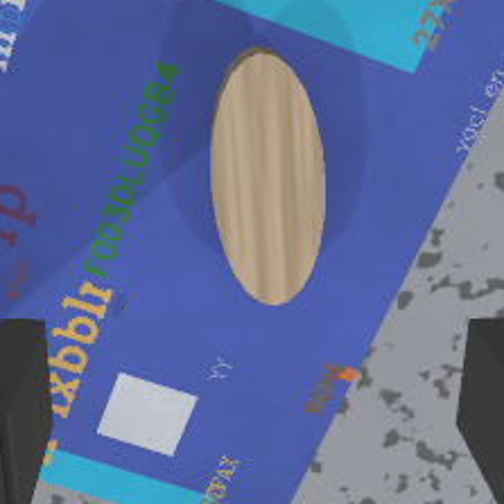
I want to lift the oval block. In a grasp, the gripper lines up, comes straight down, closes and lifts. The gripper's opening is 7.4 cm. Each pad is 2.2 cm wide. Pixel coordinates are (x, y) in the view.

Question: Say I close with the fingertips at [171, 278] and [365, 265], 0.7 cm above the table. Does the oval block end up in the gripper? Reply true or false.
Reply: true
